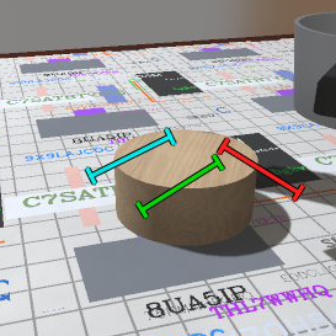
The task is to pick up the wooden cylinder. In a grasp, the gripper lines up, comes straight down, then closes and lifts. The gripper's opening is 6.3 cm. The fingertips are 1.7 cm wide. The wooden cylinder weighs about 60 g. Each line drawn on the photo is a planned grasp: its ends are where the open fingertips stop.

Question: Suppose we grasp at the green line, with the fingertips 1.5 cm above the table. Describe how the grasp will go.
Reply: A finger hits the wooden cylinder on the way in.
